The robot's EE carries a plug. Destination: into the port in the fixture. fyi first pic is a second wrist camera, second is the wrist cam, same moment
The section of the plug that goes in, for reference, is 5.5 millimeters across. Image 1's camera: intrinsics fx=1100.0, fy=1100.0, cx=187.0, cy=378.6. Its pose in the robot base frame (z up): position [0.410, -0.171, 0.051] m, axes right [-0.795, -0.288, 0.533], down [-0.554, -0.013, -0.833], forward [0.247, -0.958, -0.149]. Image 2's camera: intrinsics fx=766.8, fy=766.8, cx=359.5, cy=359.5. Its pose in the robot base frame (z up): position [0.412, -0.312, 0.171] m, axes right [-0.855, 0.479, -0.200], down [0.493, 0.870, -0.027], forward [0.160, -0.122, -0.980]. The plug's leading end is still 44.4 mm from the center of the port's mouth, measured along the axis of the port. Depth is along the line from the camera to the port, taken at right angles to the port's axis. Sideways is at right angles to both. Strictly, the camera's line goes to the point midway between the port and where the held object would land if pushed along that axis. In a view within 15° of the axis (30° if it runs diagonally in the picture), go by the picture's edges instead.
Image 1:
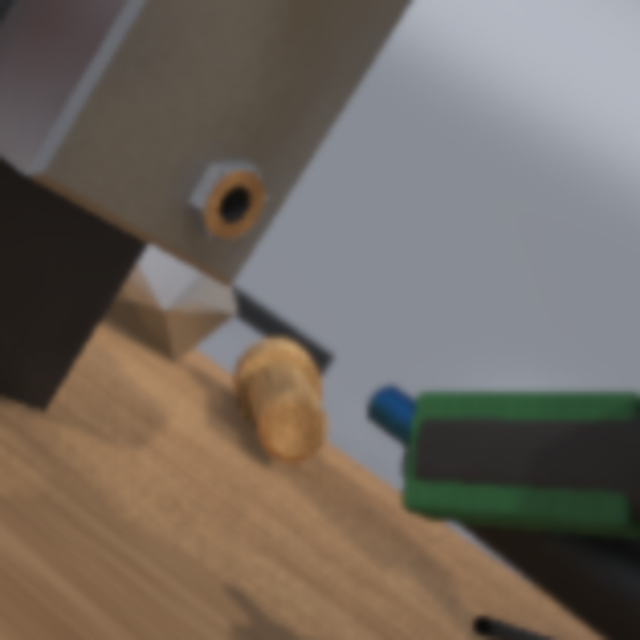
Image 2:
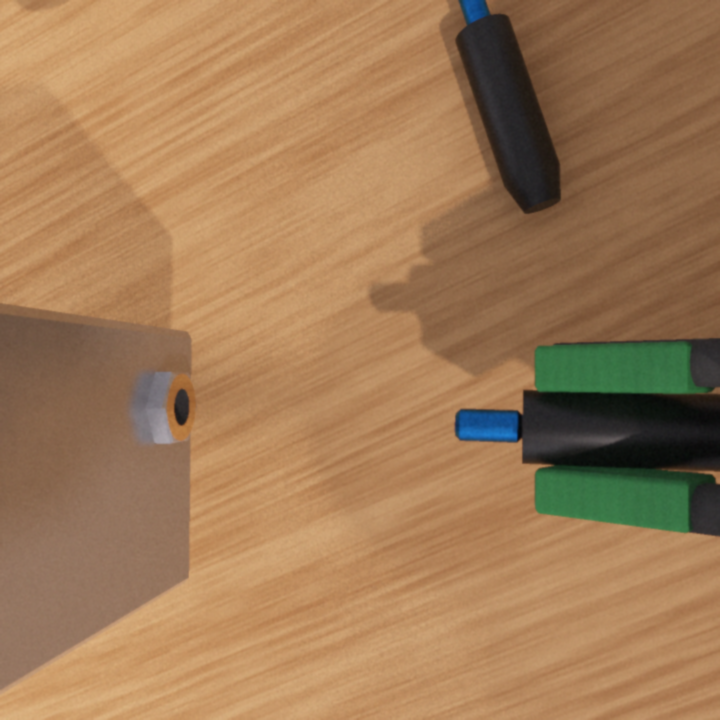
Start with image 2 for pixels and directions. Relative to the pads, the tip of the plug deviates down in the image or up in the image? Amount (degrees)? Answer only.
up, 1°
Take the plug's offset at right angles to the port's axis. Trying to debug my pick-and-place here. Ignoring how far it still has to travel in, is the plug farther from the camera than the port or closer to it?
Farther
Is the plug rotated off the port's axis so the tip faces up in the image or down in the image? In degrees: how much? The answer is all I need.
up, 1°
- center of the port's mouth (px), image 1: (235,204)
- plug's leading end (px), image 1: (379,400)
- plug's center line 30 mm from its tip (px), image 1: (565,537)
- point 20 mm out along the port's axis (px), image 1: (317,256)
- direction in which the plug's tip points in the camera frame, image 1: [-0.54, -0.47, 0.70]
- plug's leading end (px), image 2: (455,424)
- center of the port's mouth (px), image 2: (181,407)
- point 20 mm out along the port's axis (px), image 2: (298,408)
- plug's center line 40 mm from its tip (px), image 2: (710,432)
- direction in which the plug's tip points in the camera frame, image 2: [-0.98, -0.01, 0.20]
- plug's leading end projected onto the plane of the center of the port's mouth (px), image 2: (207,420)
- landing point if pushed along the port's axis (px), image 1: (185,259)
